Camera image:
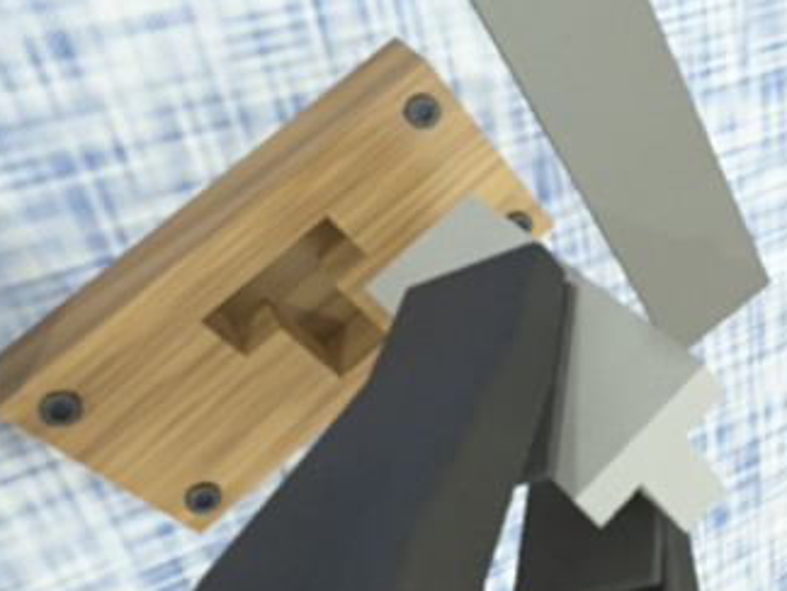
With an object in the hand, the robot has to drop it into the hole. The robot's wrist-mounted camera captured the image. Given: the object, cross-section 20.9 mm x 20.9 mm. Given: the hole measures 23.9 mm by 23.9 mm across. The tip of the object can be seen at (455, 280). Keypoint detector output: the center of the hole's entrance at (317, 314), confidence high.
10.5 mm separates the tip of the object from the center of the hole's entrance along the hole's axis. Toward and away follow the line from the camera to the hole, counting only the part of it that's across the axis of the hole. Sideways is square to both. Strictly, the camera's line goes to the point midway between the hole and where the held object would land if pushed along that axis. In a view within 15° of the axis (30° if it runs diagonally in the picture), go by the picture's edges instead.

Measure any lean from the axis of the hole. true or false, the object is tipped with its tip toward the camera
true

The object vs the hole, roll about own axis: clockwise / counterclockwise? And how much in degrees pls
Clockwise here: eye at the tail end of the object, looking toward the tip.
Clockwise, 1°

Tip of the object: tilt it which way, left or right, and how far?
6° to the right

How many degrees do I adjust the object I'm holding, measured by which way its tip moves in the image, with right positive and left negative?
6°

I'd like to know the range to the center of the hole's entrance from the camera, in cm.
16.4 cm

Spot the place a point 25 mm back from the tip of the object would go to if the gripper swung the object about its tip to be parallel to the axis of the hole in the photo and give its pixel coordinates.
(521, 357)

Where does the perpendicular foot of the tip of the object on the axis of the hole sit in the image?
(335, 346)
